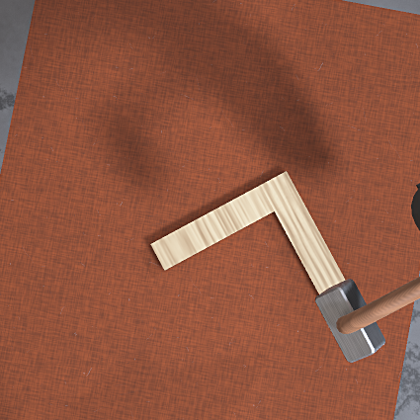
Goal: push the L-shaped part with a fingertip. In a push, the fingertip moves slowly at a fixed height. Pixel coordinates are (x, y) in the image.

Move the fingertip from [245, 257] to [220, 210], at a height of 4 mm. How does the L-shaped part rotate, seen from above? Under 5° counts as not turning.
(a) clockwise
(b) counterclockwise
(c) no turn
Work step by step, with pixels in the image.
In the image, it goes mostly up.
The center of mass is at [267, 238].
The push's line passes left of the center of mass.
Pushing up, left of the center of mass, turns it clockwise.
Answer: a
